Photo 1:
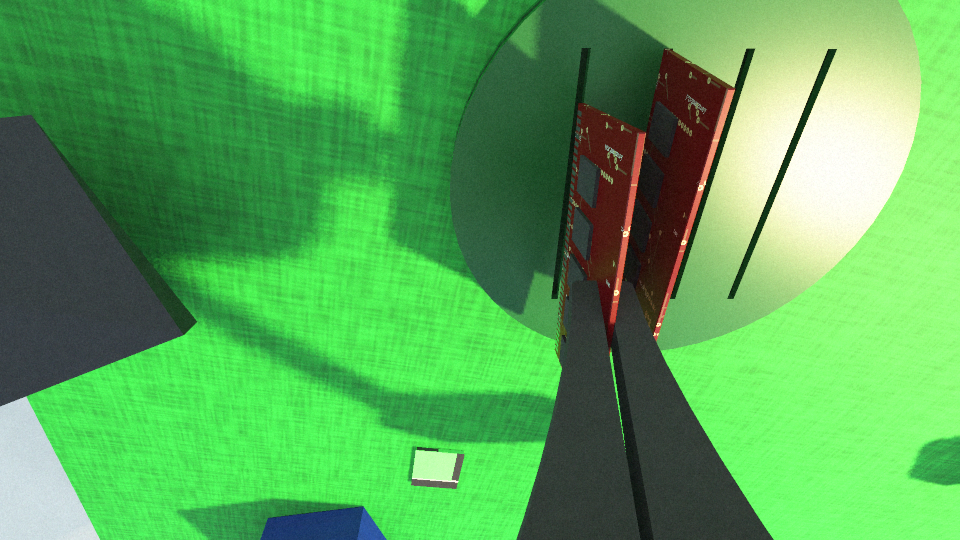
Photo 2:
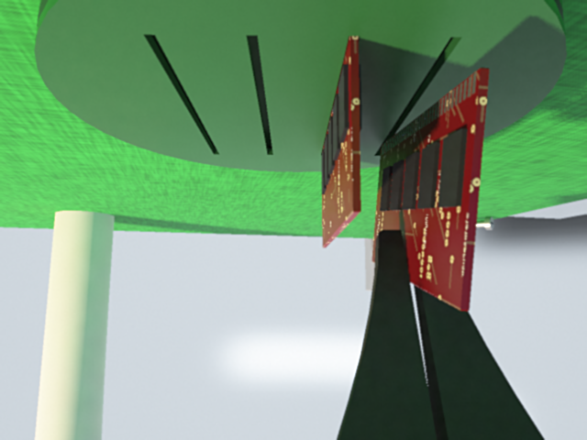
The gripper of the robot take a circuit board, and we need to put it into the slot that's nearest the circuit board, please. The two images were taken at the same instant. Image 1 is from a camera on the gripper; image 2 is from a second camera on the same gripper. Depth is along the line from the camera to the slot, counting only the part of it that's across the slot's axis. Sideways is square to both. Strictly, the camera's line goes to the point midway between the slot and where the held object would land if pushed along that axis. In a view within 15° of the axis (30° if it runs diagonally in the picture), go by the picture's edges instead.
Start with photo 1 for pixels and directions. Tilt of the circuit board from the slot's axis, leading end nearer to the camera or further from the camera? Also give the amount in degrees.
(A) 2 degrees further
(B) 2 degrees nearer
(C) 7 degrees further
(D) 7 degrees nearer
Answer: C
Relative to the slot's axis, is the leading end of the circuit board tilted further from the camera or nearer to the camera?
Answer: Further
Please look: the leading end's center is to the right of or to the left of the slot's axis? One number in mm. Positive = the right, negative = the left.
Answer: -4
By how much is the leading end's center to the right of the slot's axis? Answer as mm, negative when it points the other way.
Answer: -4
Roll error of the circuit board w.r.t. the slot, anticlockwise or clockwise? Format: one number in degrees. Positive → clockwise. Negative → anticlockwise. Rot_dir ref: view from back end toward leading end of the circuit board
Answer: 0
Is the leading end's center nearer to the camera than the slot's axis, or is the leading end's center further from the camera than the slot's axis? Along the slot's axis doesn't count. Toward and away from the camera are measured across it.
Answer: Further
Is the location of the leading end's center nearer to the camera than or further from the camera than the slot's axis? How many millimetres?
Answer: Further, 12 mm
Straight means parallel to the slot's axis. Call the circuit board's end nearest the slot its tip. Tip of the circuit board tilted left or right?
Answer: Left
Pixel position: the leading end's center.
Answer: x=567, y=241
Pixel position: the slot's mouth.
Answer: x=567, y=194
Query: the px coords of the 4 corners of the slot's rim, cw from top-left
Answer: x=581, y=52, x=590, y=53, x=558, y=296, x=551, y=296
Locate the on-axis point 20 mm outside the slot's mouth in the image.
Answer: x=579, y=228
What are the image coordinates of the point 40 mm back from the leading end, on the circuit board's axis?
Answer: x=610, y=310
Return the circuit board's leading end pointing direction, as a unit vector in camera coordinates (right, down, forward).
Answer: [-0.08, -0.45, 0.89]
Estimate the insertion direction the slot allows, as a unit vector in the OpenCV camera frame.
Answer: [-0.01, -0.58, 0.81]
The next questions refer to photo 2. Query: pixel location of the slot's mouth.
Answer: x=404, y=115
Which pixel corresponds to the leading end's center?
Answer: x=416, y=119
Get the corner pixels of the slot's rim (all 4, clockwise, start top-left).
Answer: x=448, y=40, x=459, y=40, x=380, y=154, x=374, y=154
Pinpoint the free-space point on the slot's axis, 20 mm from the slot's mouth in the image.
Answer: x=406, y=181
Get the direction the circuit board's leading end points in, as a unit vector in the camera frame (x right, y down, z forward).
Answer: [0.08, -1.00, -0.01]
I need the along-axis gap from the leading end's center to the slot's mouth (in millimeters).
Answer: 6 mm
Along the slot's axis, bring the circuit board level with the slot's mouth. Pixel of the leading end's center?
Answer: x=415, y=96
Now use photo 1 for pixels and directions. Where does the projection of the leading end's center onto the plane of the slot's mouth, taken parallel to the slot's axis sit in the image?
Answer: x=564, y=230
